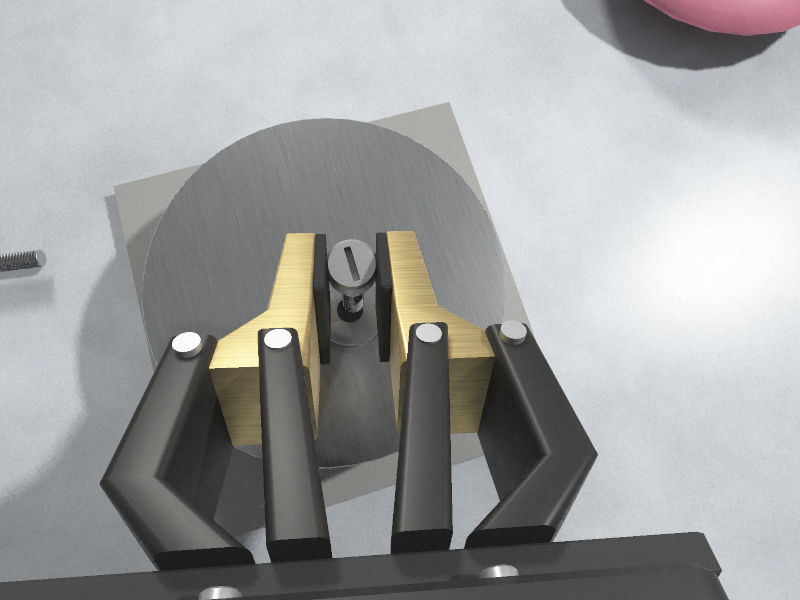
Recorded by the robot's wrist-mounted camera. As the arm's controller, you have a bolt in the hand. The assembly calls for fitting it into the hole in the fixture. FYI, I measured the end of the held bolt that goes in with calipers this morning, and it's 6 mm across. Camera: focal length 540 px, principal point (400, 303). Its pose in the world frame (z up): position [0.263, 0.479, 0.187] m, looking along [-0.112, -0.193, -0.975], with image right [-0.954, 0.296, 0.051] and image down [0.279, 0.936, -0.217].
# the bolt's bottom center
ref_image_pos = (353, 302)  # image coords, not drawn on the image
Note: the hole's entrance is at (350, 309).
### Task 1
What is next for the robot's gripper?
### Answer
Shift the bolt 0.9 mm to the left and 1.8 mm toward the bottom of the picture. Then push it straight in.
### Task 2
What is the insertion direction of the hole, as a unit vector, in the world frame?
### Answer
[0.00, 0.00, -1.00]
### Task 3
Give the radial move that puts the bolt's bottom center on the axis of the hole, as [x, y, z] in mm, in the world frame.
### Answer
[1.4, 1.4, 0.0]
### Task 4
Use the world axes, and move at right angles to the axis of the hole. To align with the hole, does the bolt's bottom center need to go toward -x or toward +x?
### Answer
+x
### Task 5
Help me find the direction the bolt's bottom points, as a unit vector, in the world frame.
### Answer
[0.03, 0.00, -1.00]
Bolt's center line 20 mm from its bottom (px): (352, 284)
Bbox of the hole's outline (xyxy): [337, 297, 363, 322]
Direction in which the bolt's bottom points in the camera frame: [-0.08, 0.22, 0.97]
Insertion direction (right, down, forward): [-0.05, 0.22, 0.97]
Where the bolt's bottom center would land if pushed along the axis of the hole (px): (353, 303)
